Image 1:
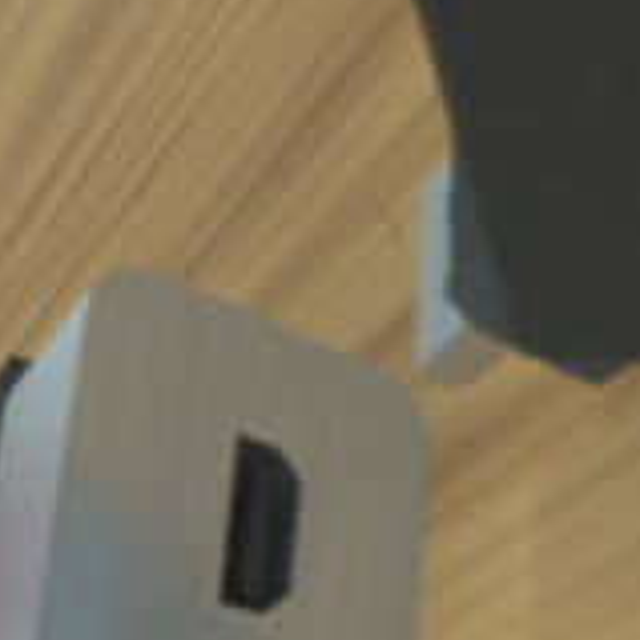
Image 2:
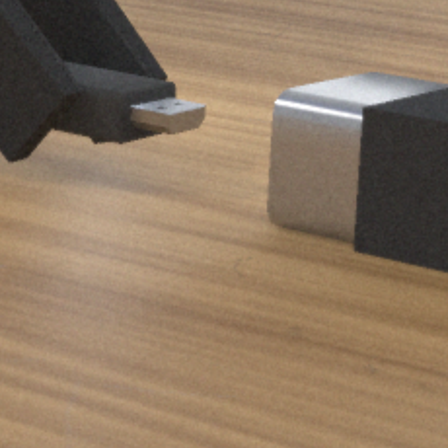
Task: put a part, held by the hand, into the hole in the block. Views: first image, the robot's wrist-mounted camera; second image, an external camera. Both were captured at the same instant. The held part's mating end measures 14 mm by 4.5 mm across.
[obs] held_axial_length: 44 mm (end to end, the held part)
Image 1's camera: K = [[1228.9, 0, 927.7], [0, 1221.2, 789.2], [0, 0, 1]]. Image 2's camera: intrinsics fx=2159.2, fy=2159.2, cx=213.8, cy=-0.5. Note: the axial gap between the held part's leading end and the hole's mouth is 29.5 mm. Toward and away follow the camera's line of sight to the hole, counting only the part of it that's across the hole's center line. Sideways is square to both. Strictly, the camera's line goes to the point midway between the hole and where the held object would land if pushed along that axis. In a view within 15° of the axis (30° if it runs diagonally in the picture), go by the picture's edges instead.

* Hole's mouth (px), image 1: (262, 527)
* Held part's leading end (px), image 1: (450, 298)
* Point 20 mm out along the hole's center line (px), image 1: (391, 425)
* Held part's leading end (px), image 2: (187, 120)
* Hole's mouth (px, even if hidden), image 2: (323, 148)
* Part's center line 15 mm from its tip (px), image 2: (124, 108)
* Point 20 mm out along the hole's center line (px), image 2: (238, 132)
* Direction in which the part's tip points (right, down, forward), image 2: [0.84, 0.14, -0.52]
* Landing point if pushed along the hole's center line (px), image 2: (311, 145)
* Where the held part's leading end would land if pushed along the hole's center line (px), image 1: (249, 471)

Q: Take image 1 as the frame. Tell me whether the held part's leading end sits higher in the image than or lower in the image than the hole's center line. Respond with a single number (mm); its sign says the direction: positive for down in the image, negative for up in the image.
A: -3.5

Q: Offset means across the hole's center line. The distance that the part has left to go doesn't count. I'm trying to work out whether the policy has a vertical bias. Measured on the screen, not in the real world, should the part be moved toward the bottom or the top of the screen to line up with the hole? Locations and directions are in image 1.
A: Bottom
